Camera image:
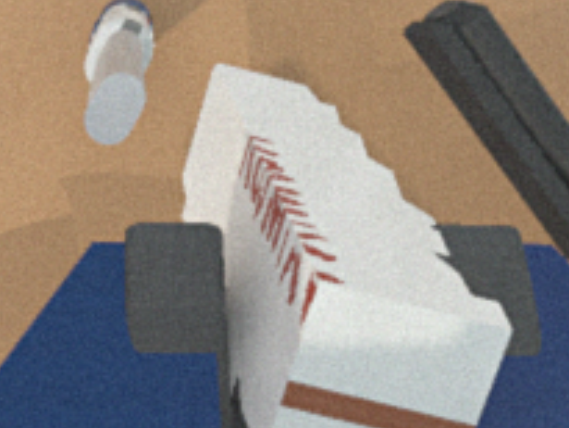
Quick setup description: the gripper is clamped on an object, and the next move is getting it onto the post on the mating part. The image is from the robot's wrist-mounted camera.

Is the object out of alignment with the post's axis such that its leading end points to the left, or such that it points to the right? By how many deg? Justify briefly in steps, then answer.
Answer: Leading end at [244, 134]
50 mm back along its center line: [317, 292]
If it were straight, that would be at [307, 280]
The difference has a component of 10.6 px to the right
At about 15.86 px/mm, that's 10.6 / 15.86 = 0.7 mm
Its rear end leans asin(0.7 / 50) = 1° that way, so its leading end points to the left
=> left, 1 degree
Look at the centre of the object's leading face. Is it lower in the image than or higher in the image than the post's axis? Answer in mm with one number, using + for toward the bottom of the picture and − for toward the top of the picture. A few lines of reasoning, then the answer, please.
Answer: Leading end at [244, 134], post at [114, 108]
Gap along the axis ≈ 2.6 mm
Pushed straight on, it lands at [242, 130]
Its miss has a component of 20.8 px toward the bottom of the picture
Scale that way ≈ 9.94 px/mm
Offset = 20.8 / 9.94 = 2.1 mm
=> +2.1
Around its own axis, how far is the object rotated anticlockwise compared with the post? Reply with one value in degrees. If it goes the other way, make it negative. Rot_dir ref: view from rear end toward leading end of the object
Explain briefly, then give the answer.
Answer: Across its leading end, its midline runs from [197, 122] to [291, 146]
Matched to the post, that would run from [202, 110] to [286, 158]
So it's rolled about 14° anticlockwise
=> +14
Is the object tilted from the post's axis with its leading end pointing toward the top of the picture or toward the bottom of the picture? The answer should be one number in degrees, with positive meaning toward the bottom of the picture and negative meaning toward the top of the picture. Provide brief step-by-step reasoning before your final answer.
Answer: Leading end at [244, 134]
50 mm back along its center line: [317, 292]
If it were straight, that would be at [307, 280]
The difference has a component of 11.9 px toward the bottom of the picture
At about 15.2 px/mm, that's 11.9 / 15.2 = 0.8 mm
Its rear end leans asin(0.8 / 50) = 1° that way, so its leading end points toward the top of the picture
=> -1
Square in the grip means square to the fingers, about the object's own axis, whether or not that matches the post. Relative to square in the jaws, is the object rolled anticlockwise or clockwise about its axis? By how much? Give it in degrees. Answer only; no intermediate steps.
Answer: clockwise, 14 degrees
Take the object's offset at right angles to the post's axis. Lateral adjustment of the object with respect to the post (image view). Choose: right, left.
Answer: Left
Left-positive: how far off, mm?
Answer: -12.9 mm
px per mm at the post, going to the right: 10.0
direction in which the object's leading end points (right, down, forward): [0.00, -0.34, 0.94]
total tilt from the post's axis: 1 degree
